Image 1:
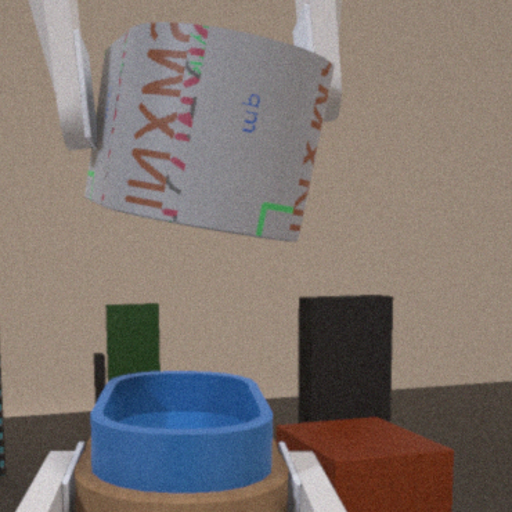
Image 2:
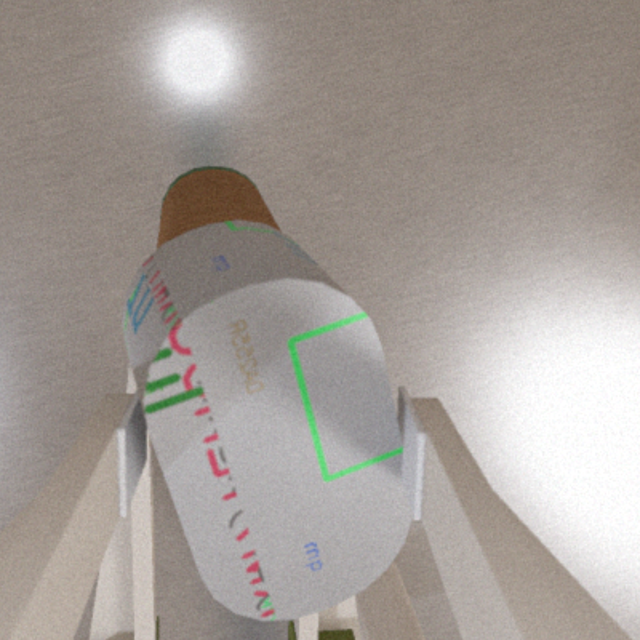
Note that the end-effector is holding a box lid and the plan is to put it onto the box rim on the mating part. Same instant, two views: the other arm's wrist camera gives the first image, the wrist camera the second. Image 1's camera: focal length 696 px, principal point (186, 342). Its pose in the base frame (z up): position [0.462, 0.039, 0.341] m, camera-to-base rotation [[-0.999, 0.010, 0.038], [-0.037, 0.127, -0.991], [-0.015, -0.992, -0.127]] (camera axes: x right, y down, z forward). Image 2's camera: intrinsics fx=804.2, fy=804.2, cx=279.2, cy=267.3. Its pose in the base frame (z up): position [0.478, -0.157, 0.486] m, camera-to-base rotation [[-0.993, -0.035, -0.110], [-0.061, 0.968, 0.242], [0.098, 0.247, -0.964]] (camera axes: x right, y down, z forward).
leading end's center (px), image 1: (182, 217)
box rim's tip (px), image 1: (181, 396)
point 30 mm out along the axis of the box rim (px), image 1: (182, 236)
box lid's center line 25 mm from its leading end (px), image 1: (204, 87)
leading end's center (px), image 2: (242, 375)
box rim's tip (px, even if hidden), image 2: (231, 365)
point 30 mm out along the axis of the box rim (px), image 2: (240, 423)
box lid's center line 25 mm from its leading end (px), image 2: (280, 447)
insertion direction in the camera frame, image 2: [-0.12, -0.25, 0.96]
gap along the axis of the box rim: 34 mm
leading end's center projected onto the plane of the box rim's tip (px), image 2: (231, 317)
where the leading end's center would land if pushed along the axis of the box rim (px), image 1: (181, 384)

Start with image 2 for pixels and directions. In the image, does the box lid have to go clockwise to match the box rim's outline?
Yes.

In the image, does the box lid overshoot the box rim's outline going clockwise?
No.

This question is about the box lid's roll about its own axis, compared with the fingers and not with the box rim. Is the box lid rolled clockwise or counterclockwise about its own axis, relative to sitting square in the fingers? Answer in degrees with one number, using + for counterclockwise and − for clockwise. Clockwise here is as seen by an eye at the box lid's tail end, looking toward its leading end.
15

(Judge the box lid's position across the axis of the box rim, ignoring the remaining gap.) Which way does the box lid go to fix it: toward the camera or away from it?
Away from the camera, 11 mm.

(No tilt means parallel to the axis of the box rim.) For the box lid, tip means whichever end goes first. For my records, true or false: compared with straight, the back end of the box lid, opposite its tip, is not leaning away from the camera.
False

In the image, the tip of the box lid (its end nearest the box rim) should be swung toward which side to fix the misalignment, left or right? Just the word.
right

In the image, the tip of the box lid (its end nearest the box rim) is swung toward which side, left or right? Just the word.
left

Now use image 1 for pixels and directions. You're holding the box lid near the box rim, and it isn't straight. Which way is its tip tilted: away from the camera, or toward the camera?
away

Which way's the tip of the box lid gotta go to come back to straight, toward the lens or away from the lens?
Toward

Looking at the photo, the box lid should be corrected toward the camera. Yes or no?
Yes
